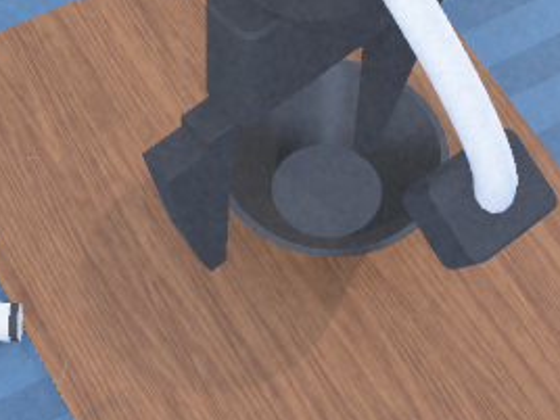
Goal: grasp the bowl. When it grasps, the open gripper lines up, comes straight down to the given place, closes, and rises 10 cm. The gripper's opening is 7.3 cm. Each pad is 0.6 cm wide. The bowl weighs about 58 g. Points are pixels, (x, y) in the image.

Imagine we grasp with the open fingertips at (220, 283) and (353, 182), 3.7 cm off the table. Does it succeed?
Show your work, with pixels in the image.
Way in: clear.
Between the pads: nothing. They close 0.5 cm short of it.
Answer: No
